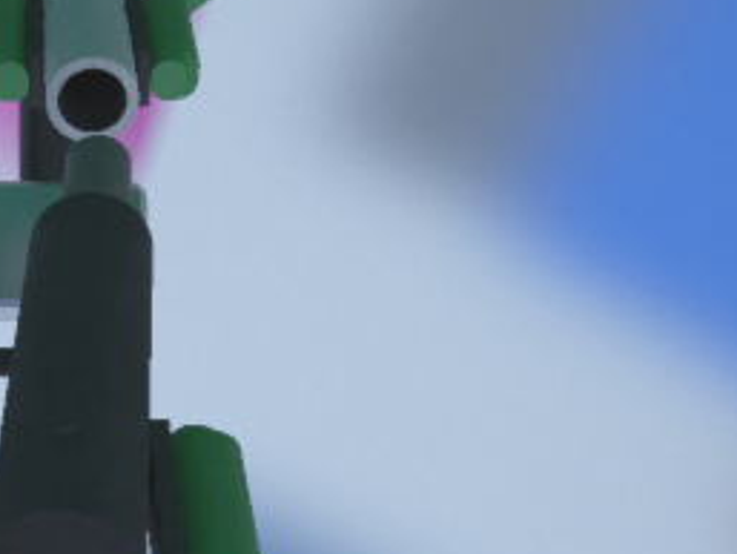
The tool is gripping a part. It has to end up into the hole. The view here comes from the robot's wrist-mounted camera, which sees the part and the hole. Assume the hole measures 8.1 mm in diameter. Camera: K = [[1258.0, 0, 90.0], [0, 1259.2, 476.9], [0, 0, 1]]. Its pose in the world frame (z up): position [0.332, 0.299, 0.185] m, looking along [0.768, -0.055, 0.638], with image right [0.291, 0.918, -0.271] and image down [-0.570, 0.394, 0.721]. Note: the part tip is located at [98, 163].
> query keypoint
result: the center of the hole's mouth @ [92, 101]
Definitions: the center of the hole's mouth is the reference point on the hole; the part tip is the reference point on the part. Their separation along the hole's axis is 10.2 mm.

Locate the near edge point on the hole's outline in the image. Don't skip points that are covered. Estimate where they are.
[89, 68]
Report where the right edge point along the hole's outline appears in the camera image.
[127, 97]
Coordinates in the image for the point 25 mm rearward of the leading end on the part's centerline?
[87, 290]
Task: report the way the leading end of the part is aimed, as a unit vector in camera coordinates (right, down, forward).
[0.05, -0.67, 0.74]
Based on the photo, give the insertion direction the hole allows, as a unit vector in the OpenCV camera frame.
[-0.05, -0.70, 0.71]
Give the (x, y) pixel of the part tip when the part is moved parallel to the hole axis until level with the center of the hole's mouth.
[94, 117]
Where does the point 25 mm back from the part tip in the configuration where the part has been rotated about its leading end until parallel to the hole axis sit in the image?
[112, 299]
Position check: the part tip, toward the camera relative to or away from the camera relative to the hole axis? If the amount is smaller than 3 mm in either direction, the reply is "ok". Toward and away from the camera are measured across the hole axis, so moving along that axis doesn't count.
ok
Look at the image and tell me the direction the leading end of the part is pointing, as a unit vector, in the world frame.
[0.97, -0.26, -0.02]
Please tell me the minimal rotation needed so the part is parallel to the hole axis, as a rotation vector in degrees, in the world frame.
[0, 1, -6]
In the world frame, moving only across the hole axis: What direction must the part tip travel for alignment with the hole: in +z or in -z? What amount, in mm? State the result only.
-z, 2.0 mm
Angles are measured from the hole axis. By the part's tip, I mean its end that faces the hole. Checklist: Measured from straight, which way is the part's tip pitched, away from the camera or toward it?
The tip is pitched 3° away from the camera.
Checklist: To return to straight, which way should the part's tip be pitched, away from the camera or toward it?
The tip should be pitched 3° toward the camera.
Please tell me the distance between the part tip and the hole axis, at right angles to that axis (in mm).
2.2 mm
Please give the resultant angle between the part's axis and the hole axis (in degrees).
6°
